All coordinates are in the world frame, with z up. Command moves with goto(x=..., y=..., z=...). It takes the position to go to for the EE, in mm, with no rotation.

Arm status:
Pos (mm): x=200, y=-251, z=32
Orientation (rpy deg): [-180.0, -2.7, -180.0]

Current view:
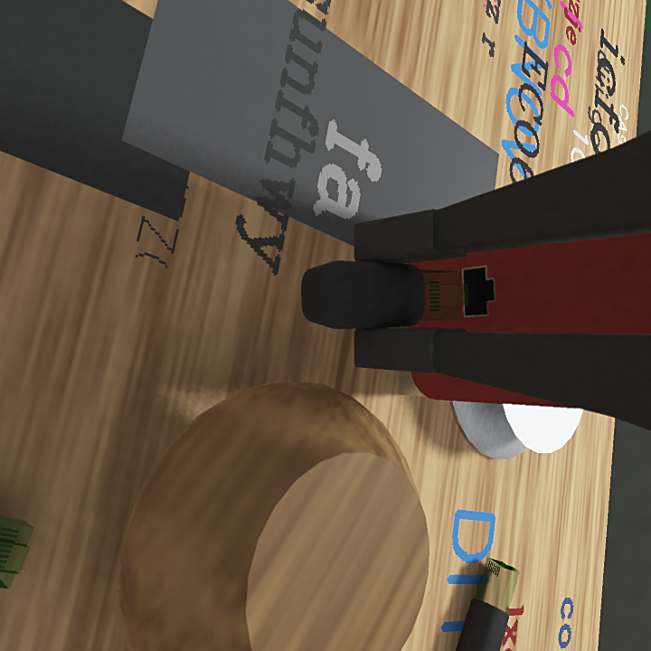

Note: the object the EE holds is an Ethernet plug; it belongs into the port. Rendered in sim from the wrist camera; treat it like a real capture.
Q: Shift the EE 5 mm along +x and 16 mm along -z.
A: goto(x=205, y=-251, z=16)
